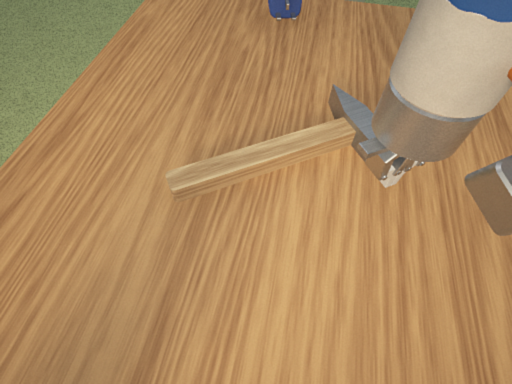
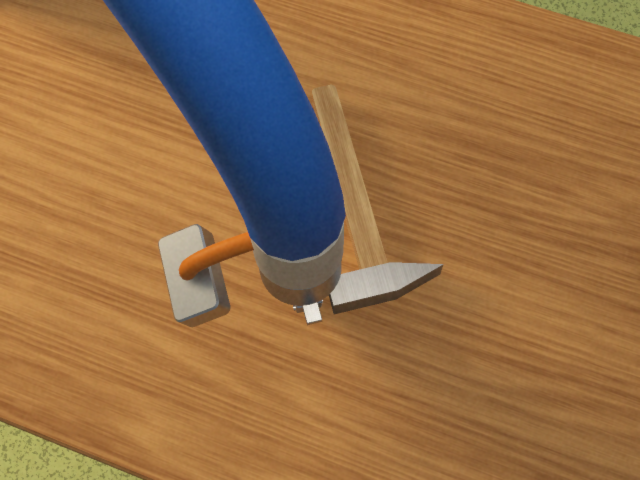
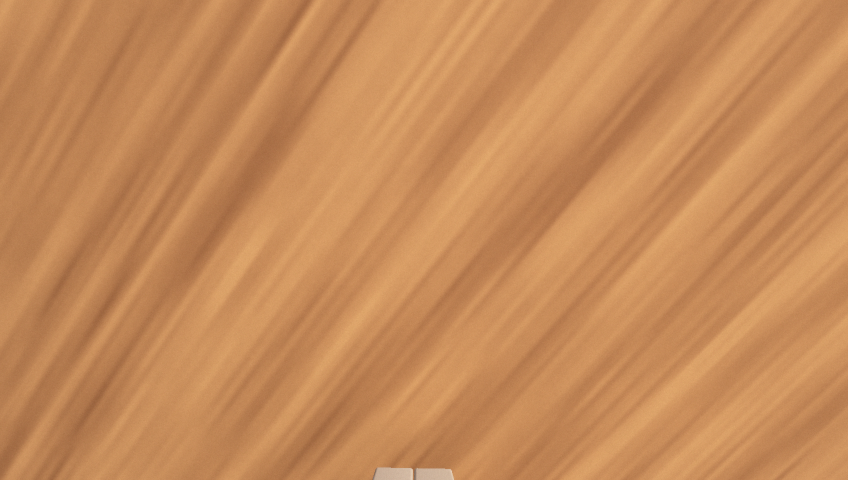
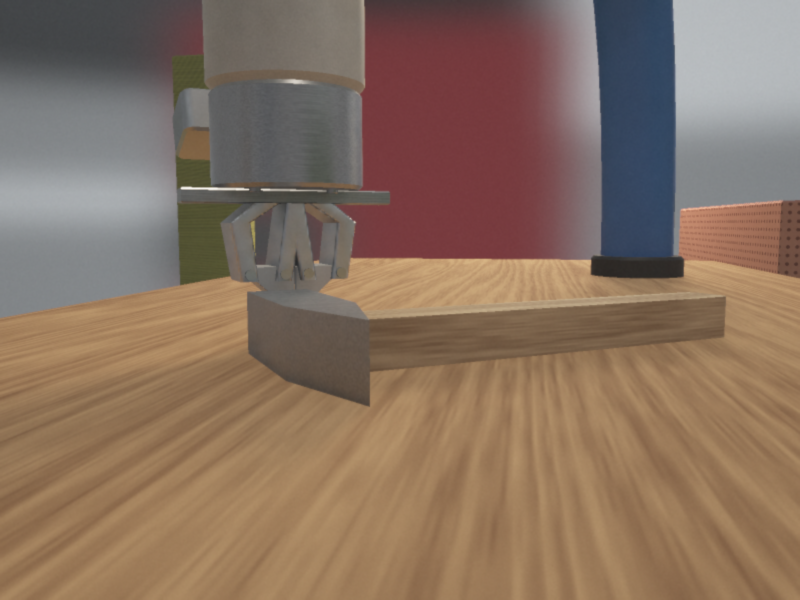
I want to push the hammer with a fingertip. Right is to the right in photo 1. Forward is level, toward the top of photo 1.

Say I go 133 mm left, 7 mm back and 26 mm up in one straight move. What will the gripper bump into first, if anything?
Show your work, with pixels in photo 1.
Path of the gripper's tip: (385, 178) to (241, 165)
Height above the table: 6 mm to 32 mm
Nothing is in the way.
Answer: Nothing
